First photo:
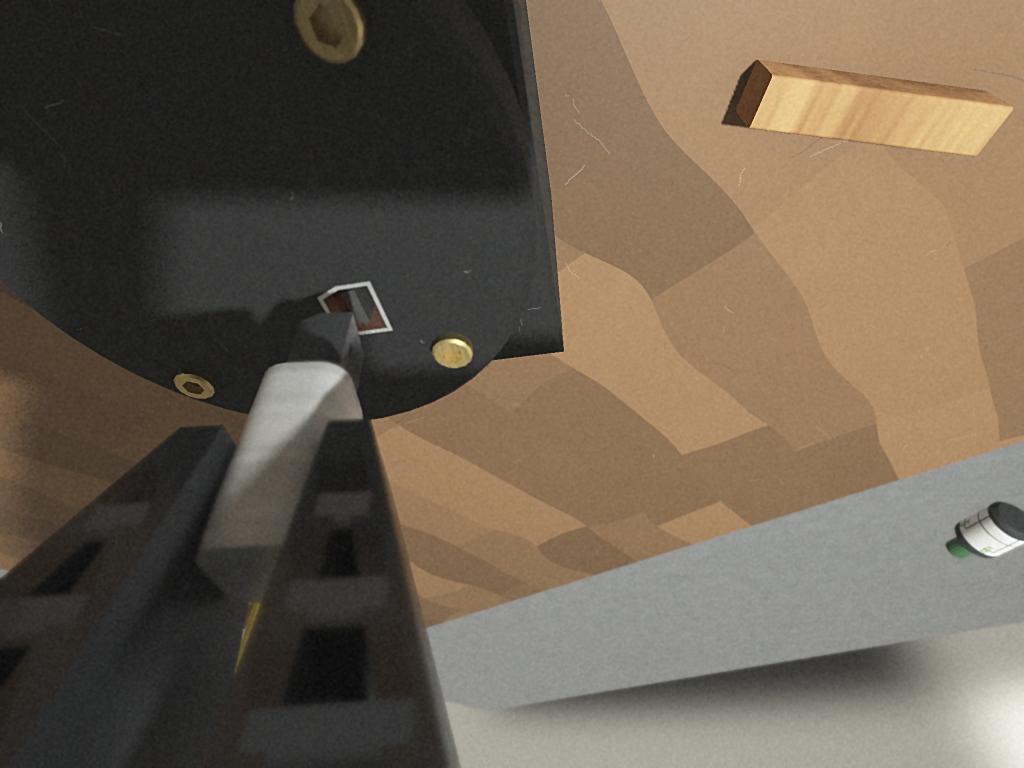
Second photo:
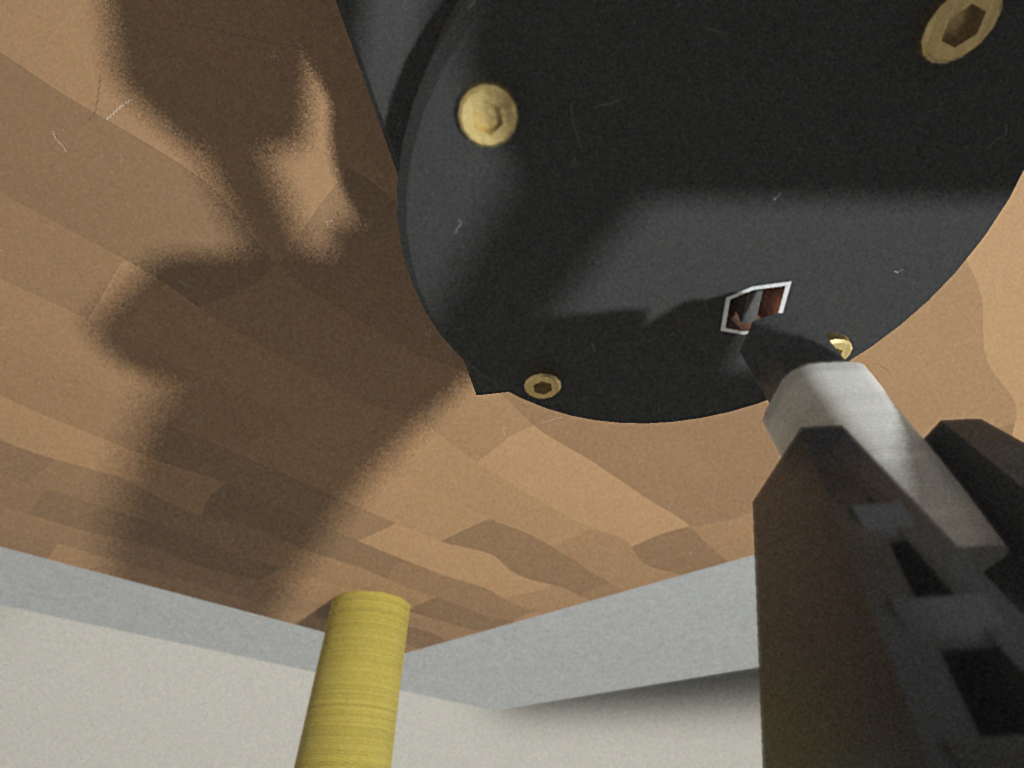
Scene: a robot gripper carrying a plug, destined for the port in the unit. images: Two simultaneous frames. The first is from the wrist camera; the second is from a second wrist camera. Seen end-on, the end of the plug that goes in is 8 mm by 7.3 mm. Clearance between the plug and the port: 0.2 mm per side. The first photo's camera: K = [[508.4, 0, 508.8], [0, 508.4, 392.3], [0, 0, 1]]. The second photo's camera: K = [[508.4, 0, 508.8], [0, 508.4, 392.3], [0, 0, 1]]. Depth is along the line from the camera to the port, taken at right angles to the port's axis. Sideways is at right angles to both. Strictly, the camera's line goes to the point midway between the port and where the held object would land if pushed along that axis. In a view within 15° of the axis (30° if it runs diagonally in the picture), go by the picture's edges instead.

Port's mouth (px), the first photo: [354, 310]
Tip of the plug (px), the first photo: [333, 334]
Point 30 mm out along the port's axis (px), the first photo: [299, 475]
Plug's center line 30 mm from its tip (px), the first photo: [281, 522]
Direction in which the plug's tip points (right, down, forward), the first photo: [-0.06, -0.72, 0.69]
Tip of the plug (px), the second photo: [770, 334]
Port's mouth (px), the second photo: [753, 310]
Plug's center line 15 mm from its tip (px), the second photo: [821, 413]
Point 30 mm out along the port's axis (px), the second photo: [830, 475]
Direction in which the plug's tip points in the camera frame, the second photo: [-0.06, -0.72, 0.69]
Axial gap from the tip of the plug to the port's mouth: 8.0 mm
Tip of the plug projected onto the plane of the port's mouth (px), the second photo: [753, 299]
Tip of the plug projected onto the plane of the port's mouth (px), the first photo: [345, 299]
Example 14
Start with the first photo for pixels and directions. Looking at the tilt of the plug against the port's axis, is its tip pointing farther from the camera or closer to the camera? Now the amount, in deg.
Farther, 4 deg
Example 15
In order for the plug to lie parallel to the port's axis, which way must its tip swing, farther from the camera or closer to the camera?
Closer
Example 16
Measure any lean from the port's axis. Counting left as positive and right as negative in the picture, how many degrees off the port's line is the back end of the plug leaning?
-3°
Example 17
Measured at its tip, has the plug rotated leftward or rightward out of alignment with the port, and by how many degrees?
Leftward, 3°
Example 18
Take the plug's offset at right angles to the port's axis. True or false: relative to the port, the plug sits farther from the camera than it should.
False
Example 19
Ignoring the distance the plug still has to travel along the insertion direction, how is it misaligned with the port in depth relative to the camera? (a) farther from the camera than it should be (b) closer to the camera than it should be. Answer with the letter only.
b
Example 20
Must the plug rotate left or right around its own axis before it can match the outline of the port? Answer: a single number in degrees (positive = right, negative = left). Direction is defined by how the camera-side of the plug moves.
-11
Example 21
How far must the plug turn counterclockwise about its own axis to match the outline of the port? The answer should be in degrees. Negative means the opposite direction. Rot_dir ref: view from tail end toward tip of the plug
11
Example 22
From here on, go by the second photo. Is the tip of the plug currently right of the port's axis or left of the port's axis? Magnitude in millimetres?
Right, 0.7 mm
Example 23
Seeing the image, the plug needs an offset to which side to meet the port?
The left
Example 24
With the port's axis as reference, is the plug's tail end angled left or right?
Right
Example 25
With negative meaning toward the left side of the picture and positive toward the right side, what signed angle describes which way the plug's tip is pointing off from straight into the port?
-5°
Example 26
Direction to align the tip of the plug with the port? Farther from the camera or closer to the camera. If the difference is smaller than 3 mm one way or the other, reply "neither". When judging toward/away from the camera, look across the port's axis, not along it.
neither
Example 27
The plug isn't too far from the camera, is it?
No, it isn't.
